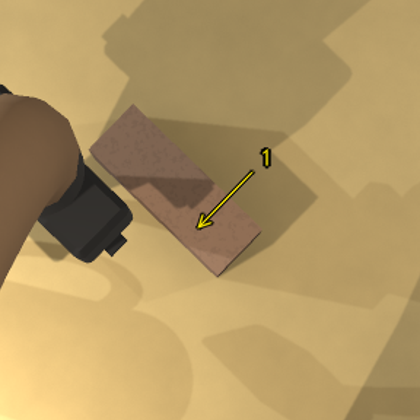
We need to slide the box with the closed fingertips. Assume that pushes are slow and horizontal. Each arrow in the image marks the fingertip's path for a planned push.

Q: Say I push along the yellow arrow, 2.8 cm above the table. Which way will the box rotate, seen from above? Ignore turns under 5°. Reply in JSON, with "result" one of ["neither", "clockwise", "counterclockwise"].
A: {"result": "clockwise"}
